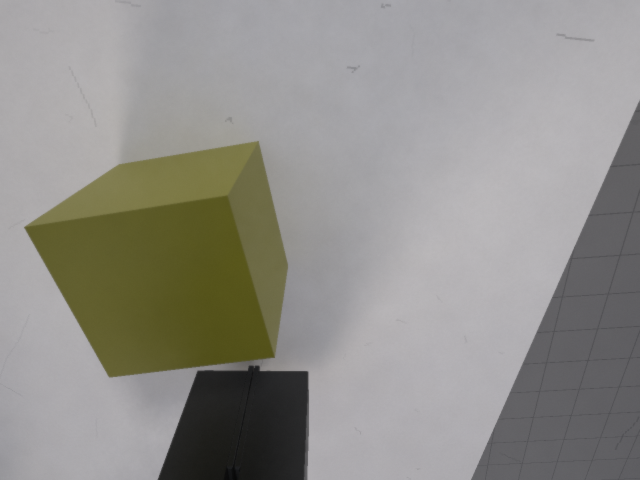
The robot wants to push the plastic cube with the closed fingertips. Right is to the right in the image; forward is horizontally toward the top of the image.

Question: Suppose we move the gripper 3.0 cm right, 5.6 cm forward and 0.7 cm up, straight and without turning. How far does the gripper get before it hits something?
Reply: About 2.5 cm
